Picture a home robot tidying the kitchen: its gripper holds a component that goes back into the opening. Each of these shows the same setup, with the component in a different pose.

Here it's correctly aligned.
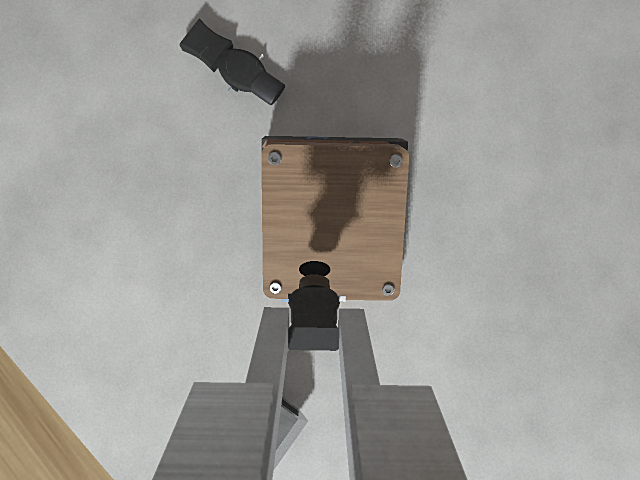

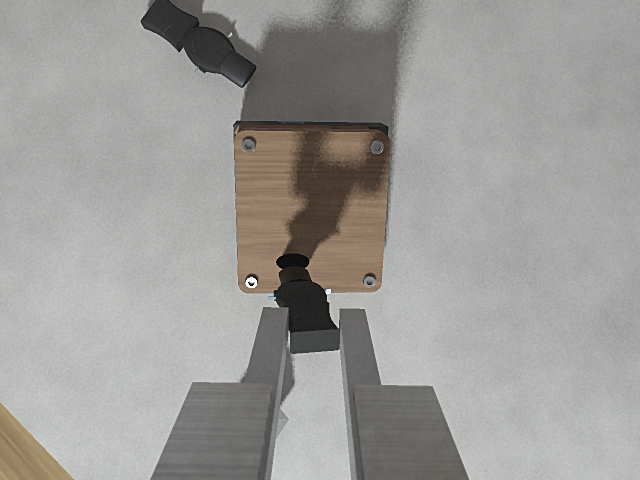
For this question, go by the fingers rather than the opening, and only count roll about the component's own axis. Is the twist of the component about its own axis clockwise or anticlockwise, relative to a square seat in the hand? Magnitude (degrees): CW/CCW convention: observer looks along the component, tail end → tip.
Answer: 0 deg
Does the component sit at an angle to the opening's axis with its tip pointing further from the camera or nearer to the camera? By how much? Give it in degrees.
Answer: 4 deg nearer

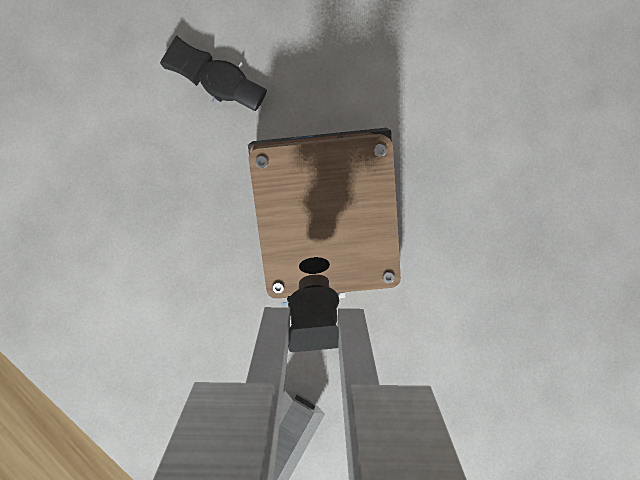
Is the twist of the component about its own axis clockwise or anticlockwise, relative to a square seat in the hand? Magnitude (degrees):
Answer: 7 deg anticlockwise
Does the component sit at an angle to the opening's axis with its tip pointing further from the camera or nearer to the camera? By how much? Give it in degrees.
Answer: 0 deg

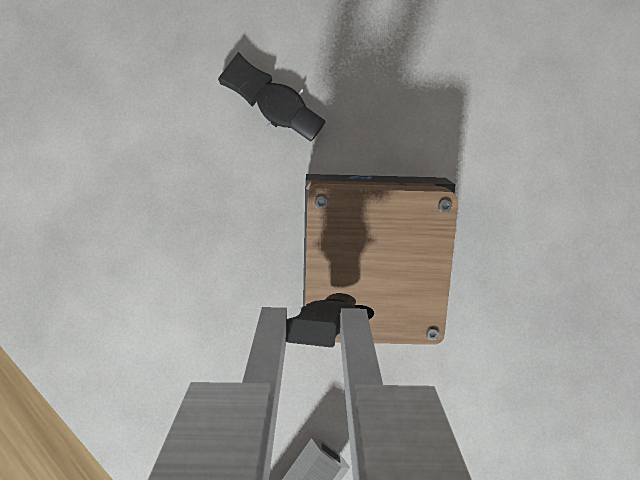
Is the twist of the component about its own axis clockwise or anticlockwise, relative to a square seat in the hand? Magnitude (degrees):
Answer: 1 deg clockwise
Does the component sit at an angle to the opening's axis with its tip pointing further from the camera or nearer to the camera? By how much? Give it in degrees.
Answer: 13 deg further

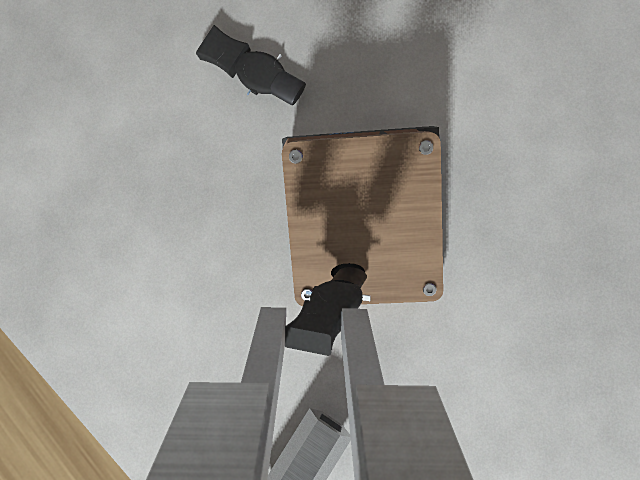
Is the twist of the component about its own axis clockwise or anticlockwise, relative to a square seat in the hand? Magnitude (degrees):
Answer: 2 deg anticlockwise
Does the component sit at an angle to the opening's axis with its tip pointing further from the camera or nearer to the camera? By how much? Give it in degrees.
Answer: 9 deg nearer

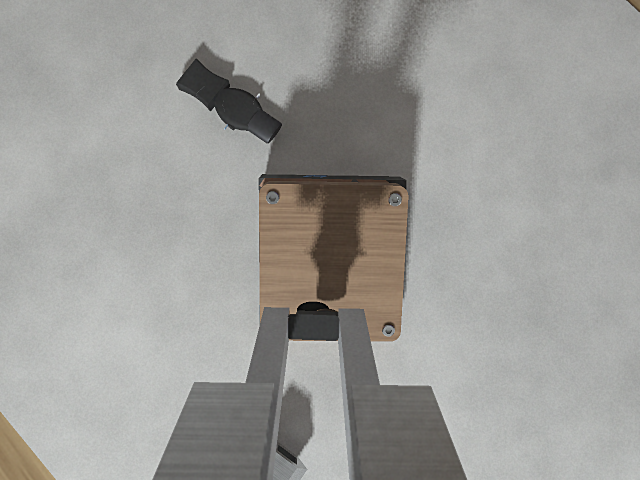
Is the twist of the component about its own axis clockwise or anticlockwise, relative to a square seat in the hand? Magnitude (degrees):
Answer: 1 deg clockwise
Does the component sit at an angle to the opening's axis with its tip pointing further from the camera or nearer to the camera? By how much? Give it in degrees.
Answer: 17 deg further

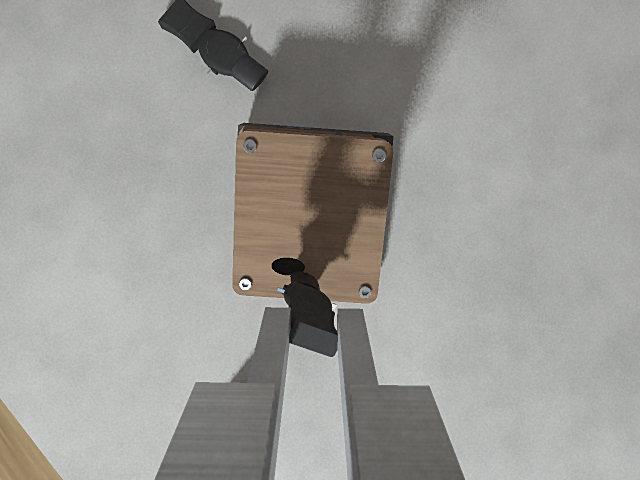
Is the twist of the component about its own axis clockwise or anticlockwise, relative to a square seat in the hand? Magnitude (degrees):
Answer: 22 deg clockwise
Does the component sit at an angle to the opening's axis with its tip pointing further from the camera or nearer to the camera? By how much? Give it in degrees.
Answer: 1 deg nearer

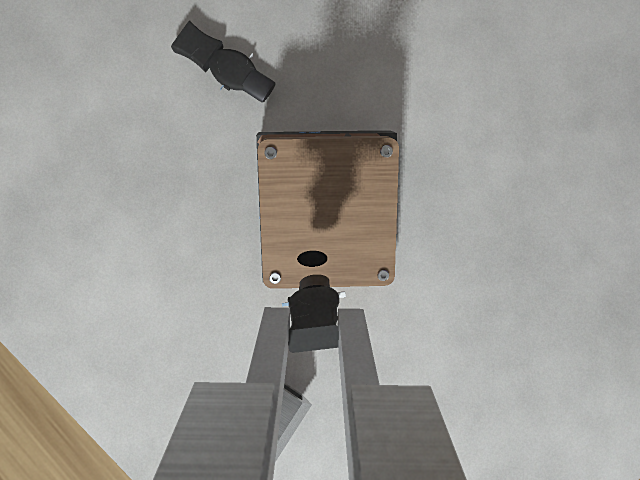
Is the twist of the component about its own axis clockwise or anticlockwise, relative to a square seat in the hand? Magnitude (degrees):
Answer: 8 deg anticlockwise
